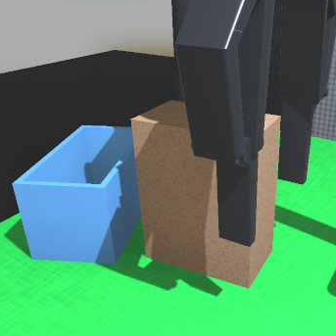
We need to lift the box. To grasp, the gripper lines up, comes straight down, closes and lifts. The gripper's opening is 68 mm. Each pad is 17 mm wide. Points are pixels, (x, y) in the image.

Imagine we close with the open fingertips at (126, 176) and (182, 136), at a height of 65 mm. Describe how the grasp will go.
It's held firmly, and lifts cleanly.
